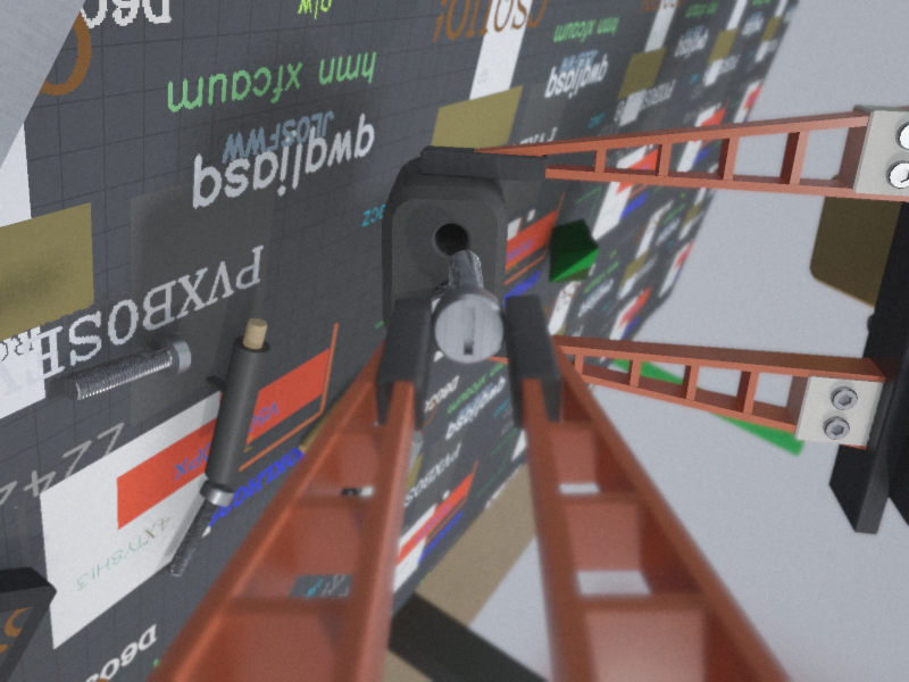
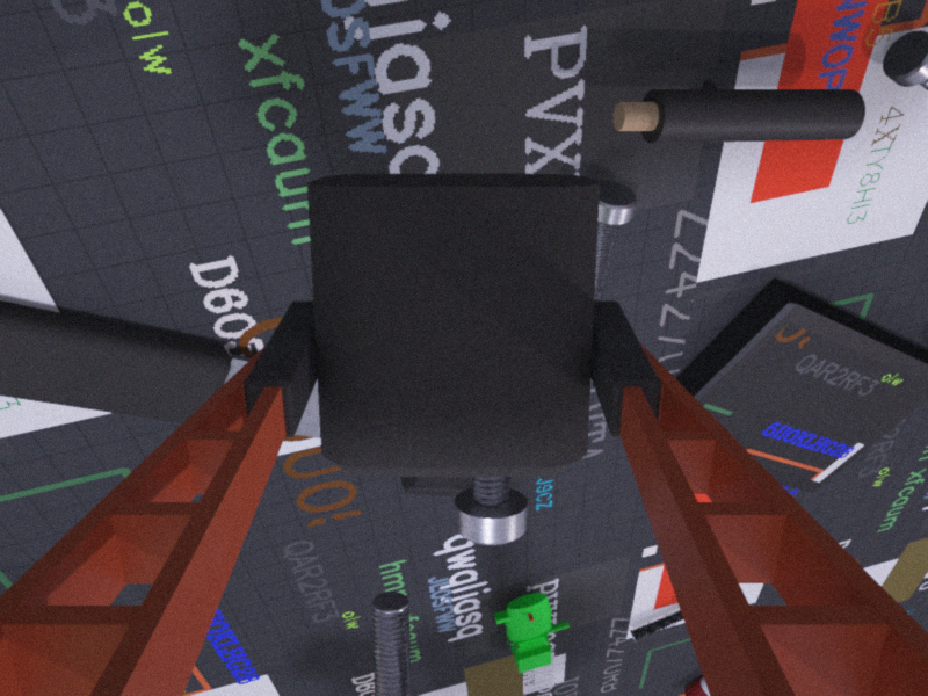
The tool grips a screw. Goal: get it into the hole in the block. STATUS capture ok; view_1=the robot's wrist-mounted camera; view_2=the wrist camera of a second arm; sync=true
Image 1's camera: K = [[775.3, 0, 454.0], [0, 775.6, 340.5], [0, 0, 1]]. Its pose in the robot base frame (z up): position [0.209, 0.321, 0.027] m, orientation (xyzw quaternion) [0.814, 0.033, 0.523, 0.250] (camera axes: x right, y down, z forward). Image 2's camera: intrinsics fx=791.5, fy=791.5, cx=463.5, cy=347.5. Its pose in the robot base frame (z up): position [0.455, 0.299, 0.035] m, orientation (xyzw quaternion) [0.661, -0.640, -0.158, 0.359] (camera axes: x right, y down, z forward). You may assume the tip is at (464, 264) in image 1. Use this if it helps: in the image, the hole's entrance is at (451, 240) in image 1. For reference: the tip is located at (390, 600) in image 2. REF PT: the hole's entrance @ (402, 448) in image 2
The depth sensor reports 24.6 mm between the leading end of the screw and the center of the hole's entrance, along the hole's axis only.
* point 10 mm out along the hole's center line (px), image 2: (404, 508)
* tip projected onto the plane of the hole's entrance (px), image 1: (464, 231)

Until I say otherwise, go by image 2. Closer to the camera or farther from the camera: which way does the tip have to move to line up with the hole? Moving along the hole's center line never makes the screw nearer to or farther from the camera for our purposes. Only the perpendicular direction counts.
farther

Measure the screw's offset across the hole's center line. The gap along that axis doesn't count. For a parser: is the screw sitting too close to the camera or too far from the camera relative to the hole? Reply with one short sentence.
It is too close to the camera.
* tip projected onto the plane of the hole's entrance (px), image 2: (386, 455)
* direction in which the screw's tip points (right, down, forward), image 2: [0.00, -0.97, -0.25]
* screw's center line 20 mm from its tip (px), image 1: (467, 300)

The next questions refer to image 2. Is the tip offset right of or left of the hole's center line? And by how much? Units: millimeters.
2.5 mm left

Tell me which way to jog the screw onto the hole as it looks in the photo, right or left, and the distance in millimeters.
Right, 2.5 millimeters
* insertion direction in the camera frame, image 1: [0.01, -0.39, 0.92]
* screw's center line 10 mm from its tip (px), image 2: (392, 656)
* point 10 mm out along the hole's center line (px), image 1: (450, 253)

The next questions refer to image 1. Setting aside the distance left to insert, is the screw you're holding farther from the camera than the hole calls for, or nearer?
Nearer

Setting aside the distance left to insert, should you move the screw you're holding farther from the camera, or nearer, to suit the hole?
Farther
